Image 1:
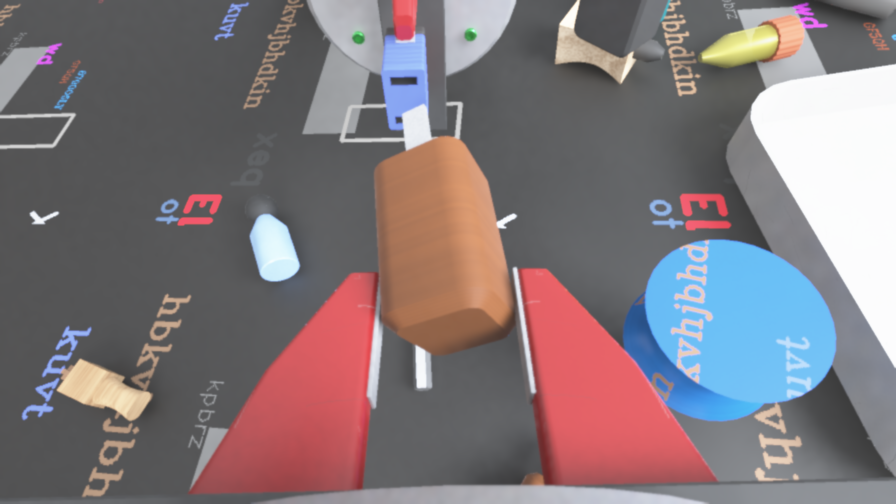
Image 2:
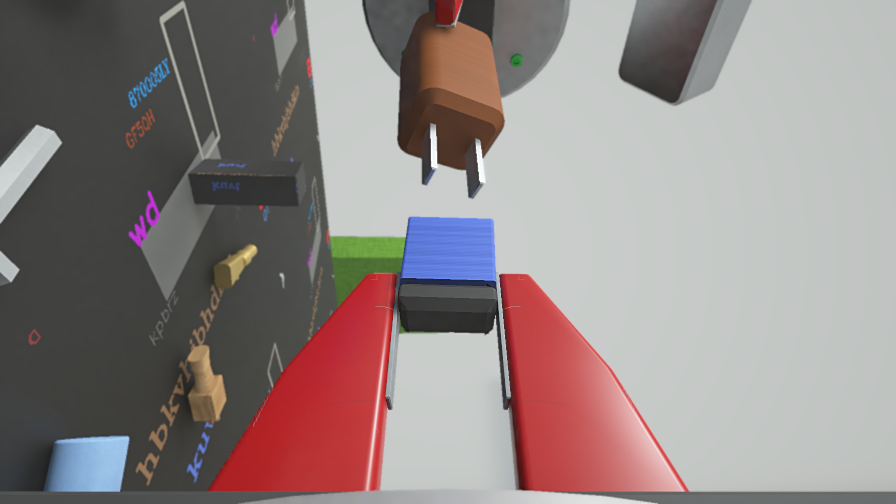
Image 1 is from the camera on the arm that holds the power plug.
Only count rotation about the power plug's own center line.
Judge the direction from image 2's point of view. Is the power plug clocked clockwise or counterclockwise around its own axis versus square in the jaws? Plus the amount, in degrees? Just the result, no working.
24.1 degrees clockwise
